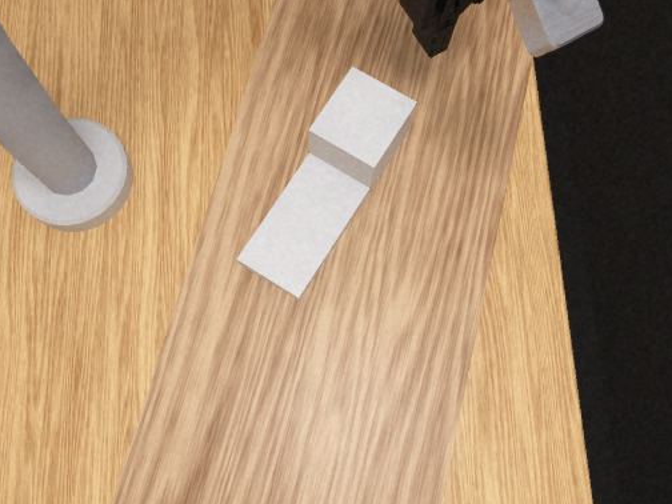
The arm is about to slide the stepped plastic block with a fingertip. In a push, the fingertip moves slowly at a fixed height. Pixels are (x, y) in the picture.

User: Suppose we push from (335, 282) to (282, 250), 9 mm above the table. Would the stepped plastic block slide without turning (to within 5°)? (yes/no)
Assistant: no
